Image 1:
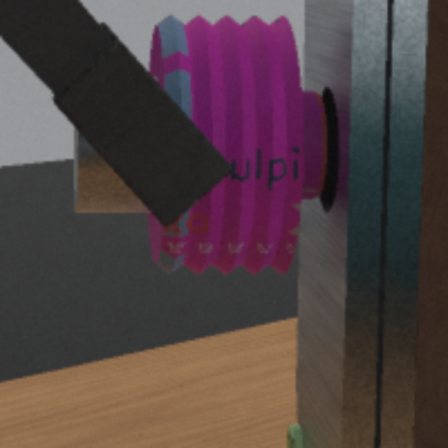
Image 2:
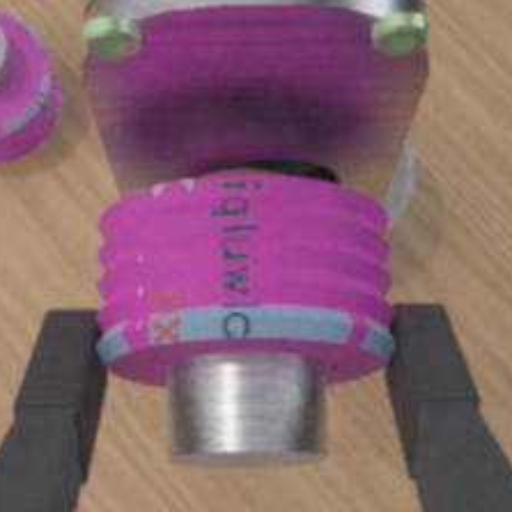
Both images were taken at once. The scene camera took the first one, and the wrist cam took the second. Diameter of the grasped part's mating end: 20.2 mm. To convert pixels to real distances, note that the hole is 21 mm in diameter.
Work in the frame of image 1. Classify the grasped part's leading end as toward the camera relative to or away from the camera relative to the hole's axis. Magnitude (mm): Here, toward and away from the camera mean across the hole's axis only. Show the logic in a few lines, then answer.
Image 1: leading end at (317, 144), hole at (326, 149)
Image 2: leading end at (243, 191), hole at (272, 186)
Let g be the gap along the axis, d the offset away from image 1's camera, and s the offset downward in image 1
s ≈ -0.9 mm
In image 1 it looks 1.8 mm out along the axis: 0.98 g + 0.19 d = 1.8
In image 2 it looks -4.9 mm across the axis (right is positive): -0.99 d + 0.1 s = -4.9
Solving: g = 0.9 mm, d = 4.9 mm
=> away, 4.9 mm
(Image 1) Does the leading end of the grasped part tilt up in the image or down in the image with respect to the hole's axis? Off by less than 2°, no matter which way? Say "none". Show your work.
Leading end at (317, 144)
30 mm back along its center line: (155, 143)
If it were straight, that would be at (155, 143)
The difference has a component of 0.0 px up in the image
At about 5.43 px/mm, that's 0.0 / 5.43 = 0.0 mm
Its back end leans asin(0.0 / 30) = 0° that way
=> none
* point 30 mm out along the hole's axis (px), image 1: (162, 148)
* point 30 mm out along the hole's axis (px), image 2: (276, 362)
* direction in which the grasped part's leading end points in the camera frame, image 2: [-0.02, -0.97, 0.23]
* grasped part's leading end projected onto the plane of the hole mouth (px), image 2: (243, 186)
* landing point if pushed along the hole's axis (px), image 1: (321, 144)
